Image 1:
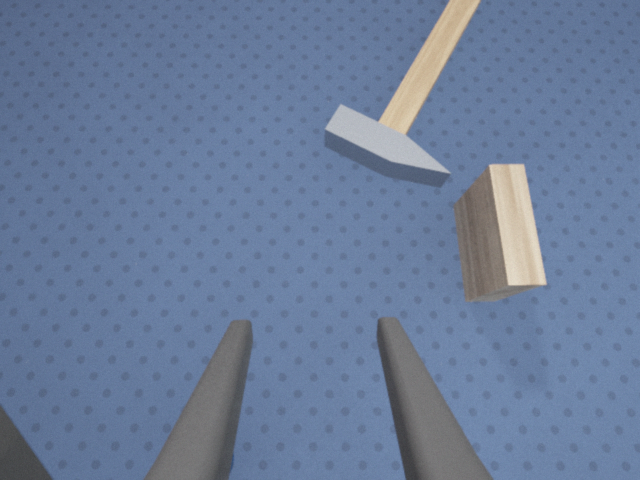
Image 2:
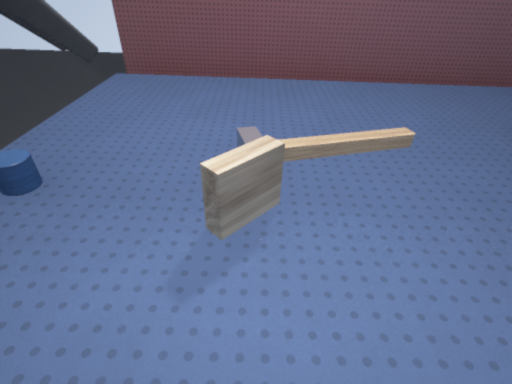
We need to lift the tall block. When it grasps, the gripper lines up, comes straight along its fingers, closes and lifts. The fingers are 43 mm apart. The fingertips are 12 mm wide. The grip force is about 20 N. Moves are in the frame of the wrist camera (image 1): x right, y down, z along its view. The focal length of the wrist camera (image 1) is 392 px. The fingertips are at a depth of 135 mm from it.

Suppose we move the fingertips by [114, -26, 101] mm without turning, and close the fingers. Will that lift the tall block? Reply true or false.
true
